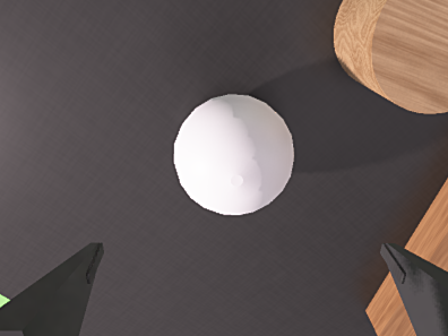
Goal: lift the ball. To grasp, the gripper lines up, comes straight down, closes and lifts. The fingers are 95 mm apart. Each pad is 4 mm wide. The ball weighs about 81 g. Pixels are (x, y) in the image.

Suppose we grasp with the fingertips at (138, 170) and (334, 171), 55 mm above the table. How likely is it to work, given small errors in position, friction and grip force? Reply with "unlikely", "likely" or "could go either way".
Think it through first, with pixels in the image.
Way in: clear.
The fingers overlap it by 8 mm from their tips.
They meet a corner or a slope.
That's too steep for friction to hold.
Answer: unlikely
